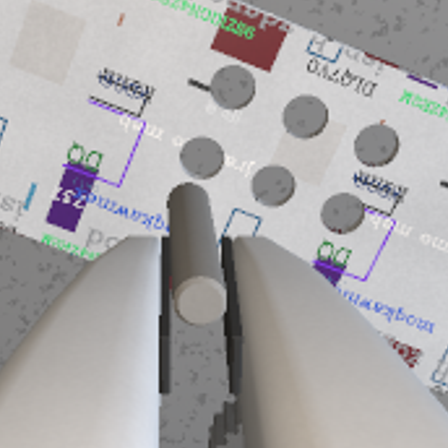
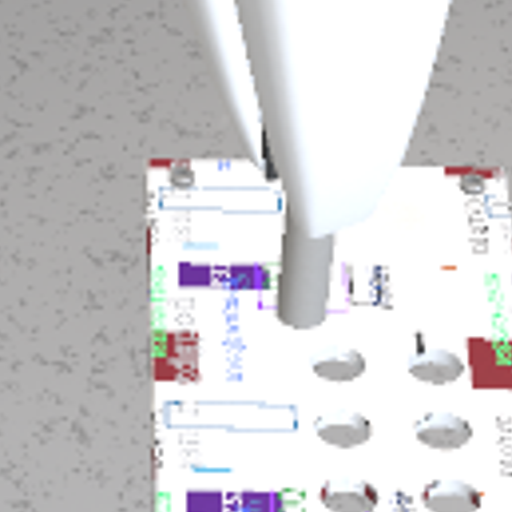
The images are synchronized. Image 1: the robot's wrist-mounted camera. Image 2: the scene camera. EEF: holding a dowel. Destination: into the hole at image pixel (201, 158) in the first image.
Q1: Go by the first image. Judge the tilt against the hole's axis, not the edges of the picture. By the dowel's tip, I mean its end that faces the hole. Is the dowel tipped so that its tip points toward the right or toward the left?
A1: Its tip points toward the left.
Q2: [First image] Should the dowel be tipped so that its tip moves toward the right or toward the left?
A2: Its tip should move toward the right.
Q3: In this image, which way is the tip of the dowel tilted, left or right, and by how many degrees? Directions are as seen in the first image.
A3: Left, 2 degrees
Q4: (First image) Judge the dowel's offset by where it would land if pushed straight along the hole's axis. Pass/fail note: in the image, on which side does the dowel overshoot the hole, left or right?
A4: Left
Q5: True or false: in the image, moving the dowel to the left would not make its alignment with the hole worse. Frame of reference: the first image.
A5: False
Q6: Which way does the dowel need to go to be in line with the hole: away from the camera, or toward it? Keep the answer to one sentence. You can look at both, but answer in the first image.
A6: It needs to go toward the camera.
